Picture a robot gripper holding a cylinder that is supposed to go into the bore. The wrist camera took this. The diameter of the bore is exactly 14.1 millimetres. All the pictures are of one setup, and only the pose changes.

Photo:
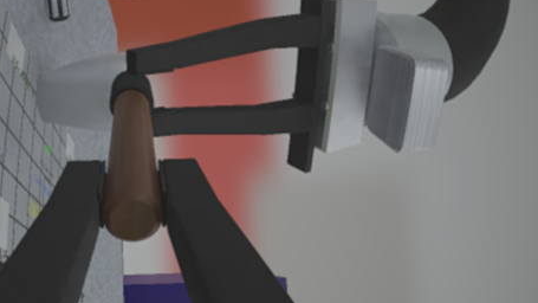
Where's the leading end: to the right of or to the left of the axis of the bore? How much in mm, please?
0 mm

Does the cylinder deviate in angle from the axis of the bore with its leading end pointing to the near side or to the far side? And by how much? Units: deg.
0 degrees

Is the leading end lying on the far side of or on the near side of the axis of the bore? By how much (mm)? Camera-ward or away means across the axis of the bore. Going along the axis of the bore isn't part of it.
0 mm
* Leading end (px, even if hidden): (131, 105)

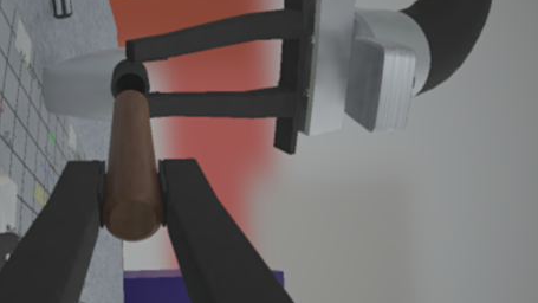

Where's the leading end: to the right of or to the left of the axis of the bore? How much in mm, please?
0 mm

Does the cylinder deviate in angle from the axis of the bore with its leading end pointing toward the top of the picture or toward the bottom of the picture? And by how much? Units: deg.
0 degrees

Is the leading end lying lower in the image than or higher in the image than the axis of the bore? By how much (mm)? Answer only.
0 mm
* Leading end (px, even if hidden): (130, 105)

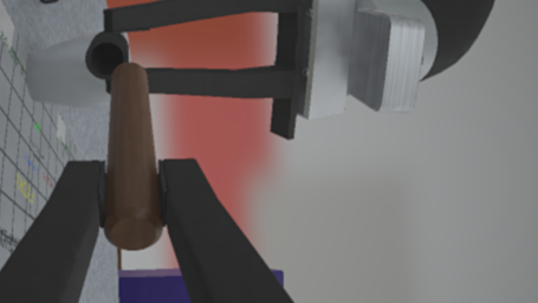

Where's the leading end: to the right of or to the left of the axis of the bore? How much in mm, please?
Right, 9 mm

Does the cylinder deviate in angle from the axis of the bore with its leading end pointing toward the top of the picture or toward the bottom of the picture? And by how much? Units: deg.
Up, 10 degrees

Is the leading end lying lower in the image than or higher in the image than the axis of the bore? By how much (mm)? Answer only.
Lower, 5 mm
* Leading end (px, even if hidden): (129, 76)

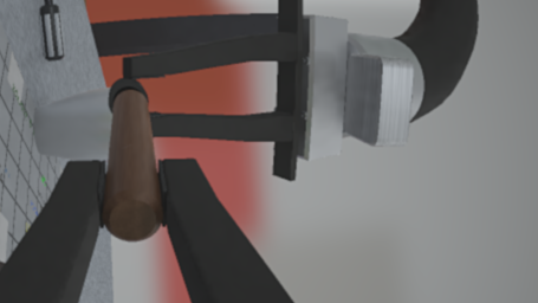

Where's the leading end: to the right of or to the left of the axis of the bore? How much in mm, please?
0 mm

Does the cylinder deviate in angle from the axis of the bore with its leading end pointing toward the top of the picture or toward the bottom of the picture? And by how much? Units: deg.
Up, 8 degrees

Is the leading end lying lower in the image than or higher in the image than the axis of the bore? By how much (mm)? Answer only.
Higher, 2 mm
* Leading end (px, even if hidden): (130, 105)

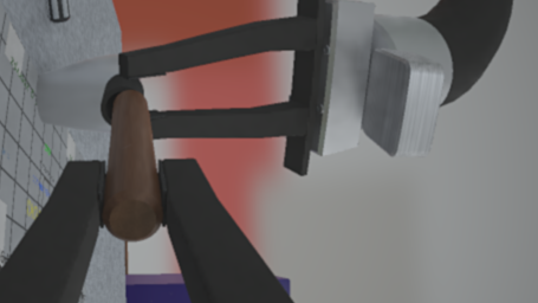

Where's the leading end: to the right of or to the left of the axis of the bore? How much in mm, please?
Right, 3 mm

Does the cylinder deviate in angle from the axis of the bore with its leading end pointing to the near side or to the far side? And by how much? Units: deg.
0 degrees

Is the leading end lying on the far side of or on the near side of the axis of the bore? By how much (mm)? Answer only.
Near side, 2 mm
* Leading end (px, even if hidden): (130, 105)

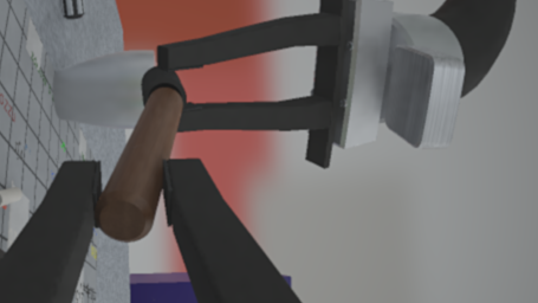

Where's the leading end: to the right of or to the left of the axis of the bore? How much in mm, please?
0 mm

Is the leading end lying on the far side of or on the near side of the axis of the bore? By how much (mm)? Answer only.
0 mm
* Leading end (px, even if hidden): (165, 103)

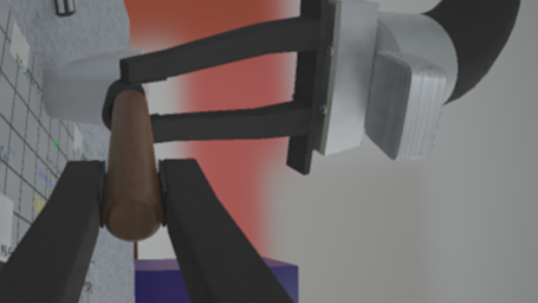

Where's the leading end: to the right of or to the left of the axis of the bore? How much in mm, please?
Right, 2 mm

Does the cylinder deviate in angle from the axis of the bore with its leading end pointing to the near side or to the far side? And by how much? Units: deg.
Far side, 2 degrees

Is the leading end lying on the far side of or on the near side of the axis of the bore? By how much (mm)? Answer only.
Near side, 5 mm
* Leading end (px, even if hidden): (130, 105)

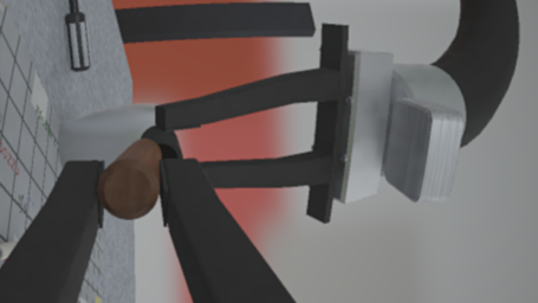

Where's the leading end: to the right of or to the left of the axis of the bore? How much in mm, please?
Left, 7 mm

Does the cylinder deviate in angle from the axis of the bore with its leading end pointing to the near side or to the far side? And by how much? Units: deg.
Far side, 12 degrees

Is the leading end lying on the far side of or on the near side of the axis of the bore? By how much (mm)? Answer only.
Near side, 3 mm
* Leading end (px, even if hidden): (144, 155)
